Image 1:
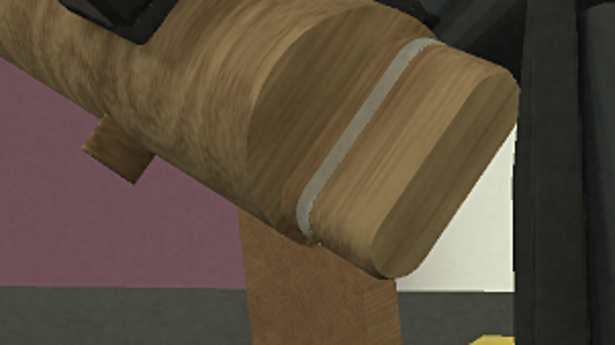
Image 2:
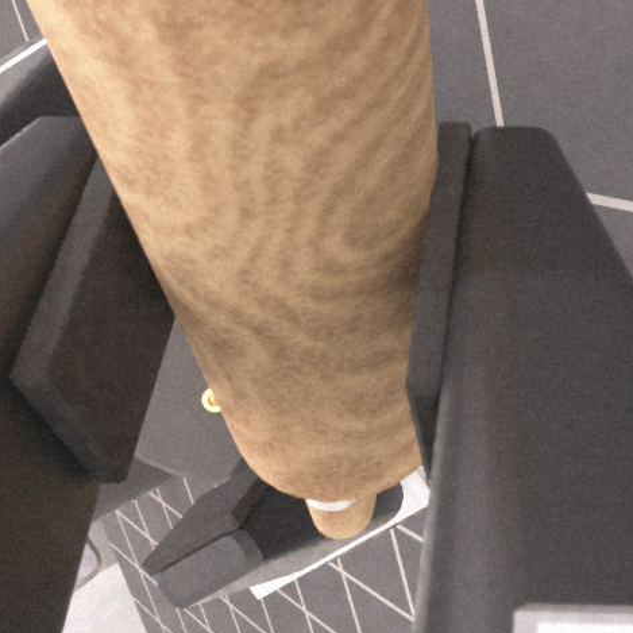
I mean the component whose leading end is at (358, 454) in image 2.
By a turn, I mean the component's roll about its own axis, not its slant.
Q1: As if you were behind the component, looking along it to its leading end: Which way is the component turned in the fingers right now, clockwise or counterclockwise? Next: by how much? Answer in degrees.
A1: 4° clockwise
